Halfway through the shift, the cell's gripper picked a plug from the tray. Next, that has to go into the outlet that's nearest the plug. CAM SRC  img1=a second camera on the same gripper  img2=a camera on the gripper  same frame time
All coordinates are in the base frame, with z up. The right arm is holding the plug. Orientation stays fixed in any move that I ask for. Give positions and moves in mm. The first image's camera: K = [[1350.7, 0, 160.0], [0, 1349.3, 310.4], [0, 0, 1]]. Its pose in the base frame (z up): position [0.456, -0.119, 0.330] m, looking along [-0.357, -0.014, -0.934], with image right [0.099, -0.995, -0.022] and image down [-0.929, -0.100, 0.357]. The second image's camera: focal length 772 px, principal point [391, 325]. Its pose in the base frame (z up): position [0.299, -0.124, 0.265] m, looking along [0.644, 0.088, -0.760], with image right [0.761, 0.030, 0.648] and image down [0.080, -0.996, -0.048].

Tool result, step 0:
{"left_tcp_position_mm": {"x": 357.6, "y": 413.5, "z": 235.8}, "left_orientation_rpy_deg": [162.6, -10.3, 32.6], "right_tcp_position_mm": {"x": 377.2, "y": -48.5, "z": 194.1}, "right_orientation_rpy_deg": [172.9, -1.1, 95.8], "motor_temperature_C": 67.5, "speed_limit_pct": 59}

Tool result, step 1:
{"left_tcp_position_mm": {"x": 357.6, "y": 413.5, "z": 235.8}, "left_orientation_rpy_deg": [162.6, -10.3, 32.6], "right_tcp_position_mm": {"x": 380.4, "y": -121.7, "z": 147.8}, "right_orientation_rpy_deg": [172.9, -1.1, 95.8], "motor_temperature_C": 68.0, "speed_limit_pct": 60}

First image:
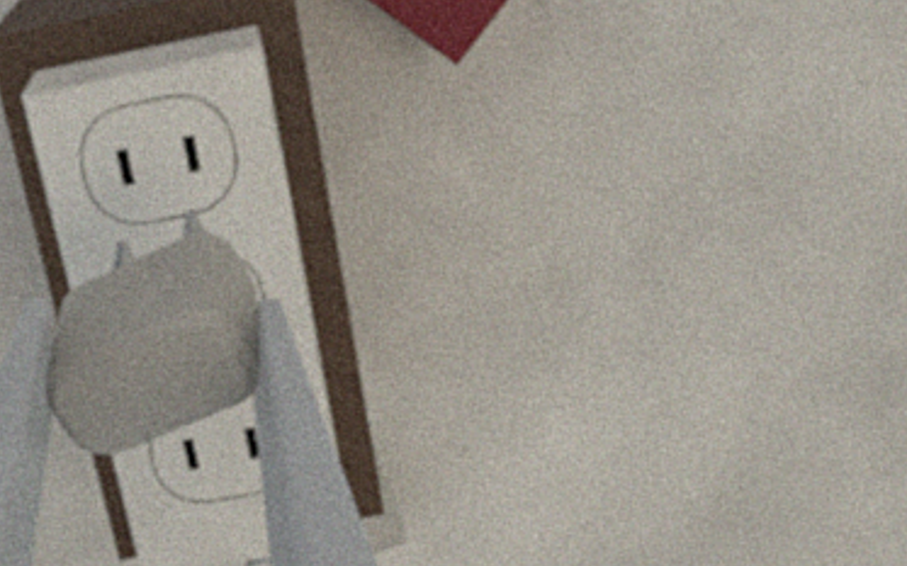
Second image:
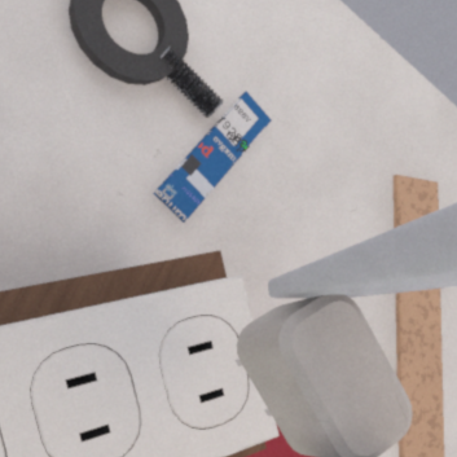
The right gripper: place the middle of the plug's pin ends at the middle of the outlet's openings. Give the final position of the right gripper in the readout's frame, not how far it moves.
{"x": 384.6, "y": -119.5, "z": 113.0}
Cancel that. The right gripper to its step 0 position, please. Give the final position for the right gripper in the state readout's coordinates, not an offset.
{"x": 377.2, "y": -48.5, "z": 194.1}
